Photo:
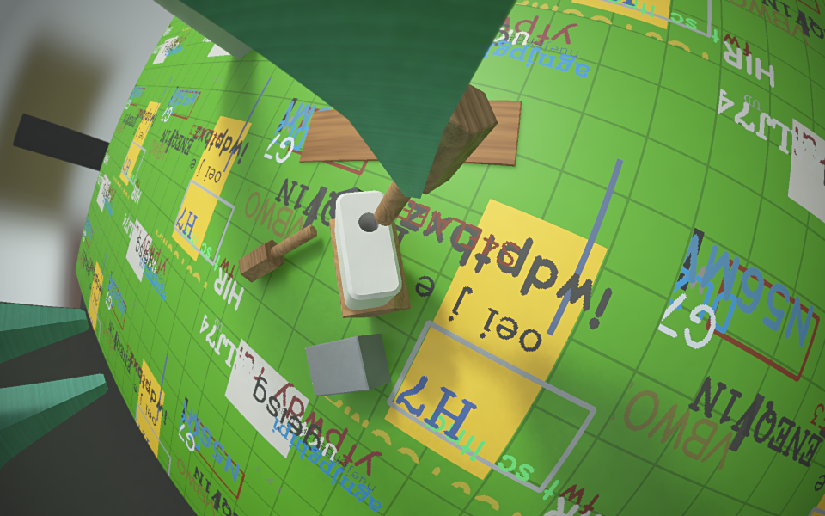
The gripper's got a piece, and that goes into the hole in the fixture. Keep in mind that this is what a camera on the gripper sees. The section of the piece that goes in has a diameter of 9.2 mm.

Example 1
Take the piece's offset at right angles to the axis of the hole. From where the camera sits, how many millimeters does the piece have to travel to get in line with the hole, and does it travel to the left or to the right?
5.4 mm, to the left
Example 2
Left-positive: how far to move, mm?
5.4 mm
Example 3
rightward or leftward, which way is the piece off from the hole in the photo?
rightward
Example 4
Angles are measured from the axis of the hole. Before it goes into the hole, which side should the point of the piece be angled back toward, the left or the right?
It should be angled back toward the right.
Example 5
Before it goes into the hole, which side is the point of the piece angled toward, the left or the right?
It's angled toward the left.
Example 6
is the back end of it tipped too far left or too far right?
right
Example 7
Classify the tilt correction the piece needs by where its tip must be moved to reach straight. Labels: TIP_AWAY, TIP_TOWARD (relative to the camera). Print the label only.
TIP_AWAY
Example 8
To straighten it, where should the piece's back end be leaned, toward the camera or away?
It should be leaned toward the camera.
